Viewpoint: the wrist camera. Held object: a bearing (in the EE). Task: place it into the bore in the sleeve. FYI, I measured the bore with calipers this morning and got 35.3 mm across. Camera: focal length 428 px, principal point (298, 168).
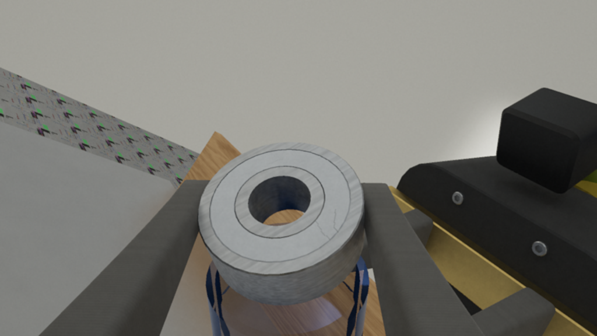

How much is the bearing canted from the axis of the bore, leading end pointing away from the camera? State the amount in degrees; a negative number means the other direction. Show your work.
Leading end at (287, 232)
10 mm back along its center line: (280, 206)
If it were straight, that would be at (287, 197)
The difference has a component of 7.4 px toward the camera
At about 2.72 px/mm, that's 7.4 / 2.72 = 2.7 mm
Its tail end leans asin(2.7 / 10) = 16° that way, so its leading end points away from the camera
Answer: 16
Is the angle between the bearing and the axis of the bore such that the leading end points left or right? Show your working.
Leading end at (287, 232)
10 mm back along its center line: (280, 206)
If it were straight, that would be at (287, 197)
The difference has a component of 6.3 px left
At about 4.66 px/mm, that's 6.3 / 4.66 = 1.4 mm
Its tail end leans asin(1.4 / 10) = 8° that way, so its leading end points right
Answer: Right
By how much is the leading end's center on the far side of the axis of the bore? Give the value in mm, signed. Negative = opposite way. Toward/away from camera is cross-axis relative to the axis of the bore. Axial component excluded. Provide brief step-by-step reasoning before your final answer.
Leading end at (287, 232), bore at (287, 273)
Gap along the axis ≈ 12.8 mm
Pushed straight in, it lands at (287, 273)
Its miss has a component of 0.3 px toward the camera
Scale that way ≈ 2.97 px/mm
Offset = 0.3 / 2.97 = 0.1 mm
Answer: -0.1
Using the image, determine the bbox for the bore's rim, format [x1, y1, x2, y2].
[215, 227, 360, 333]
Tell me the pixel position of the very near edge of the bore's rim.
(288, 334)
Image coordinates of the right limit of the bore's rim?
(359, 272)
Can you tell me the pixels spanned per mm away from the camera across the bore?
3.0
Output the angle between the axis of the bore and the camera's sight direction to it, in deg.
45°
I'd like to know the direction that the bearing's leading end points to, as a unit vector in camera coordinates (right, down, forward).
[0.12, 0.67, 0.73]
